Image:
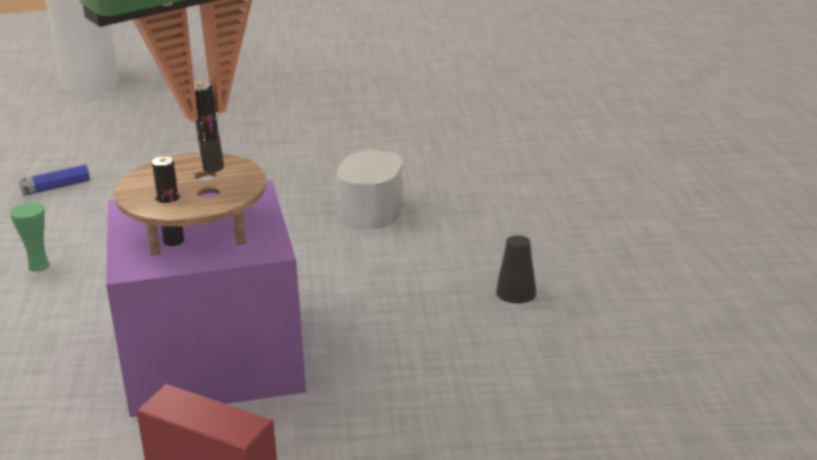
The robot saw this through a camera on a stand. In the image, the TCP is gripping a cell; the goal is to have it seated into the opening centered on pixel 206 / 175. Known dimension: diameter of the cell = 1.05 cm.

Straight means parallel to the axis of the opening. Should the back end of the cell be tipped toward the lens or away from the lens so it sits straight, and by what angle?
Away from the lens, 5°
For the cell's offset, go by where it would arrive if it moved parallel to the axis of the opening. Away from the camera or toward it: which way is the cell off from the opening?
toward
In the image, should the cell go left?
Yes
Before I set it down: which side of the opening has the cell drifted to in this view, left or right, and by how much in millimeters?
Right, 4.2 millimeters
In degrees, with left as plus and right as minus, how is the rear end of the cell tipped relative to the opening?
+3°
